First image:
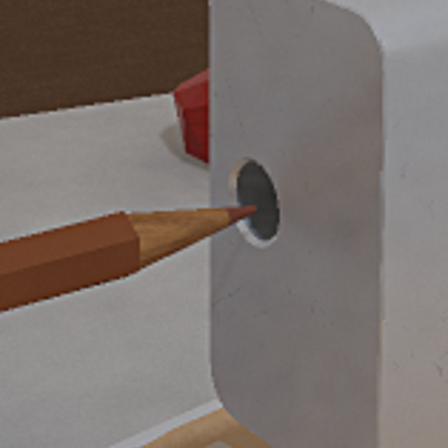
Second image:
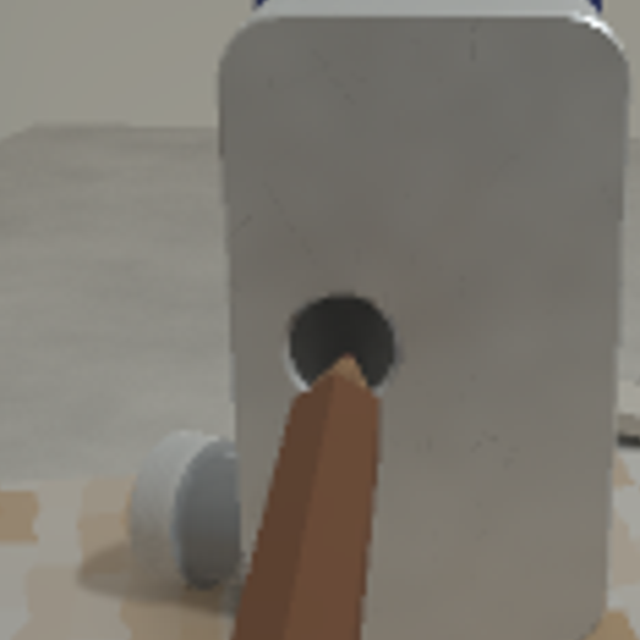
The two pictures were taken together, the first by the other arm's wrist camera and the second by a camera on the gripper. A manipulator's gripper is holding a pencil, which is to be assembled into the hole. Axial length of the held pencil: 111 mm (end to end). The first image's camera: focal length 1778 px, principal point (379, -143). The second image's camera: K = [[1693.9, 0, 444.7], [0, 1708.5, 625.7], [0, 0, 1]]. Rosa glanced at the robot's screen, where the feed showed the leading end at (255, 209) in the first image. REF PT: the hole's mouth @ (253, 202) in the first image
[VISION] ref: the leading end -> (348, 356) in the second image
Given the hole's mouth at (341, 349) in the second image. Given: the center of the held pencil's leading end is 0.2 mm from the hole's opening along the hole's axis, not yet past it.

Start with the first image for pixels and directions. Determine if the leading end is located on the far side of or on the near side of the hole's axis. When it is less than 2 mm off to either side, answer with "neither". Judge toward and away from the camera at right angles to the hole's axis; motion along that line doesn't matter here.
neither
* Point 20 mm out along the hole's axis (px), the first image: (135, 233)
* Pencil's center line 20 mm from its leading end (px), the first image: (137, 240)
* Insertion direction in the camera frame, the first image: [0.79, -0.10, 0.60]
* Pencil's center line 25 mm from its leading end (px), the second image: (335, 430)
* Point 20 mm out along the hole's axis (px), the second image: (330, 405)
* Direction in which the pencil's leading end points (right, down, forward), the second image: [0.00, -0.43, 0.90]
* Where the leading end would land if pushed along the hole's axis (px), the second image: (348, 356)
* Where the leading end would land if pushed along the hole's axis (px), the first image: (256, 208)
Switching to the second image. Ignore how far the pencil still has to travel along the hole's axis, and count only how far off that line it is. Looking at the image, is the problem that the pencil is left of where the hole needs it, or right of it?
It's right of it.
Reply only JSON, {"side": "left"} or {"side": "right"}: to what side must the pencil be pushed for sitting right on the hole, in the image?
{"side": "left"}
